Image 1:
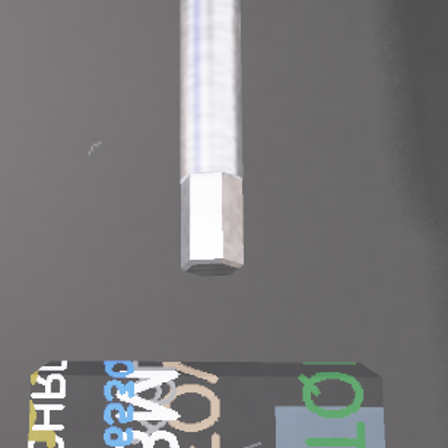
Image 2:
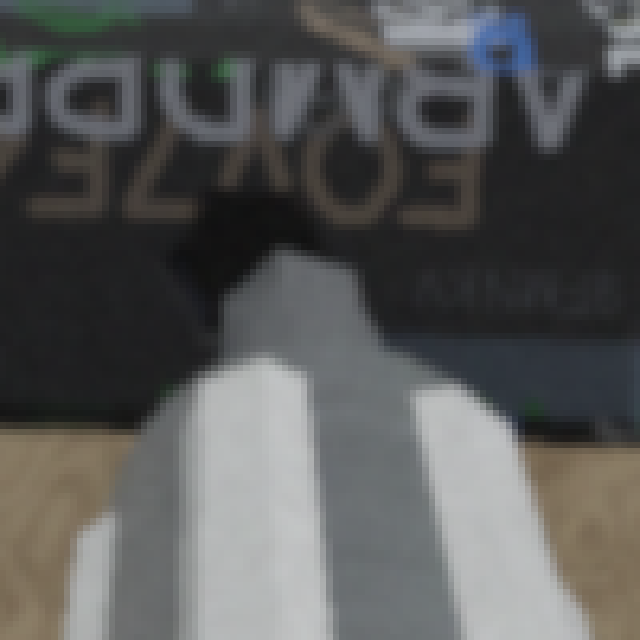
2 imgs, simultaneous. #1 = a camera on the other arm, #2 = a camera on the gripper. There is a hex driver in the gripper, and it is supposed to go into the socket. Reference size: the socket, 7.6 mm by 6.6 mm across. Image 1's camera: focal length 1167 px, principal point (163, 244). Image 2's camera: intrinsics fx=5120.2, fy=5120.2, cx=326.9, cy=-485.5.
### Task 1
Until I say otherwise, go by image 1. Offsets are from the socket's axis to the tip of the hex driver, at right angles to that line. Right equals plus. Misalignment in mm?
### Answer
-2 mm

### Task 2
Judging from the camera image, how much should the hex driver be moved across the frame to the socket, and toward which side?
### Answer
2 mm toward the right

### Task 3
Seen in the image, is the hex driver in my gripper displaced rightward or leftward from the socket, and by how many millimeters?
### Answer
Leftward, 2 mm
